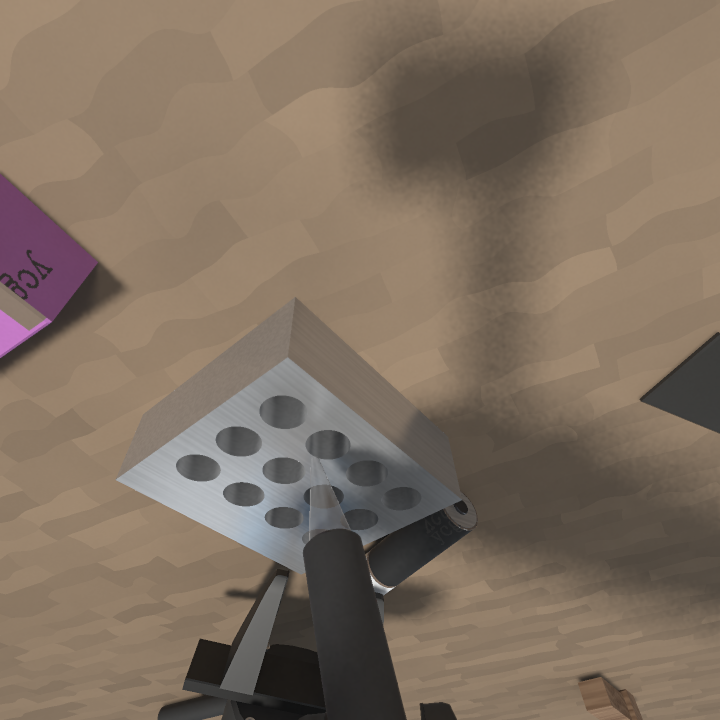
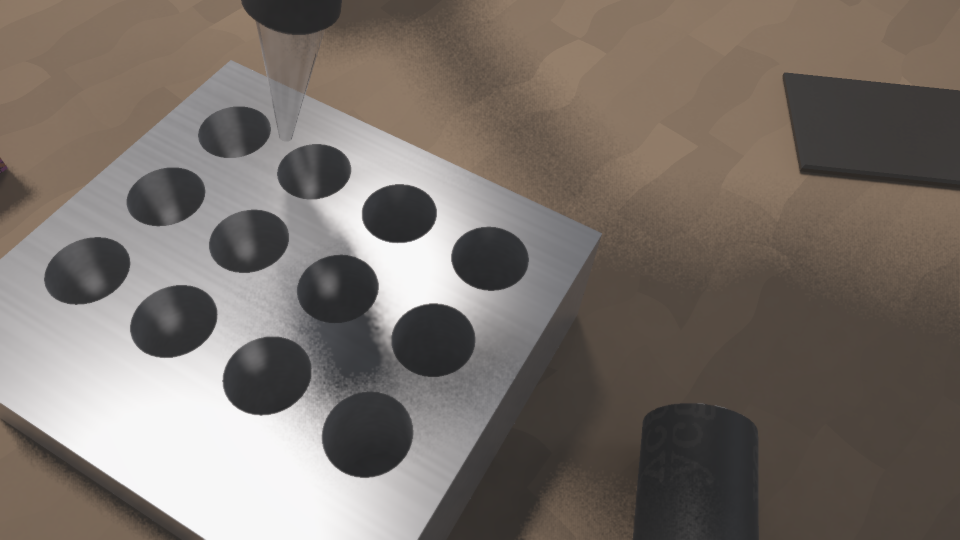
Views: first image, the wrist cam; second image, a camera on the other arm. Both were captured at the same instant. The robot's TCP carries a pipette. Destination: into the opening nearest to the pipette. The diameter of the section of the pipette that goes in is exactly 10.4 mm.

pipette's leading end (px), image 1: (314, 458)
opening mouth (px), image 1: (328, 445)
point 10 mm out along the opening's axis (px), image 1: (327, 474)
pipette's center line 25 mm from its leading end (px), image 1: (332, 545)
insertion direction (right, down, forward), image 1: [-0.03, -0.64, 0.77]
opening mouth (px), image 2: (314, 171)
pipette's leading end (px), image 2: (285, 137)
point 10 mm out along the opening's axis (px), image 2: (306, 129)
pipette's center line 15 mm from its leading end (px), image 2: (289, 63)
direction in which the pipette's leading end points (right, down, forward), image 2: [-0.23, 0.59, 0.77]
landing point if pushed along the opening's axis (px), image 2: (292, 164)
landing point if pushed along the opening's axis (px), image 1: (315, 439)

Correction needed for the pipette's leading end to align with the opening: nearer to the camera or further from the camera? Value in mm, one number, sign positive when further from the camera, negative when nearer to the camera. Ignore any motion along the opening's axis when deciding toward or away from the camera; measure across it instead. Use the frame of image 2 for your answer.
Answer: -2.3

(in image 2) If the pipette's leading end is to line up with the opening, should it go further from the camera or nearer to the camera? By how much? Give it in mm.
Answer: 2.3 mm nearer

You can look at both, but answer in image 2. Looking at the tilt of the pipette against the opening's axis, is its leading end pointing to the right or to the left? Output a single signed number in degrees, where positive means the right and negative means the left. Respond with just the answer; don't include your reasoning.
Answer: -11

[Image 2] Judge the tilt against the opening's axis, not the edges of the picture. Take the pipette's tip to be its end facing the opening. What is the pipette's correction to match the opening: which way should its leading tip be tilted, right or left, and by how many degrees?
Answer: Right, 11 degrees
